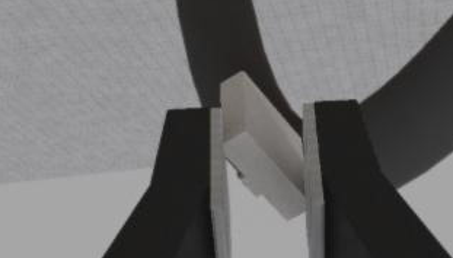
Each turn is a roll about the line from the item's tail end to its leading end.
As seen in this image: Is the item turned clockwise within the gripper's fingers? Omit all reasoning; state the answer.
No

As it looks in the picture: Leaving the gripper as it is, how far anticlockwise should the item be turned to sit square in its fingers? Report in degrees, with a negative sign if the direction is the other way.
-32

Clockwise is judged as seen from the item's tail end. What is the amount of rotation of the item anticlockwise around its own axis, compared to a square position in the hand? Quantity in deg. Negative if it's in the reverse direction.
32

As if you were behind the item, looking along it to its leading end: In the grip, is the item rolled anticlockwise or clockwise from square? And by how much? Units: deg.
32° anticlockwise
